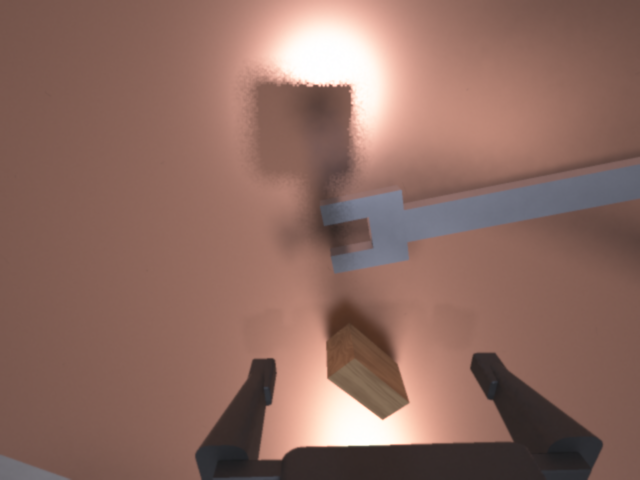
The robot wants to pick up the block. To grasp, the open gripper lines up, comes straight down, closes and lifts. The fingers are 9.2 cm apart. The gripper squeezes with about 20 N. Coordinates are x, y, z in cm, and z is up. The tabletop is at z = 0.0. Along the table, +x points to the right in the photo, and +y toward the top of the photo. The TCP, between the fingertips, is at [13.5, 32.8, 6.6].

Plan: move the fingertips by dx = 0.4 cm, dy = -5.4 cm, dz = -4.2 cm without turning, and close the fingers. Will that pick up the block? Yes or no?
Yes

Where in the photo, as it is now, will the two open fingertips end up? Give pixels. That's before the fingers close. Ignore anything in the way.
[295, 380] and [433, 377]

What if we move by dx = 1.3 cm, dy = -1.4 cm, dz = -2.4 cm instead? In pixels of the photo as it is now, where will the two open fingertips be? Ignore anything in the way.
[305, 352] and [469, 347]

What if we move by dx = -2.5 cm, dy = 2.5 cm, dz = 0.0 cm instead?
[216, 323] and [424, 317]

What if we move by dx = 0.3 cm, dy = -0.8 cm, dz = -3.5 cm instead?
[290, 331] and [446, 327]
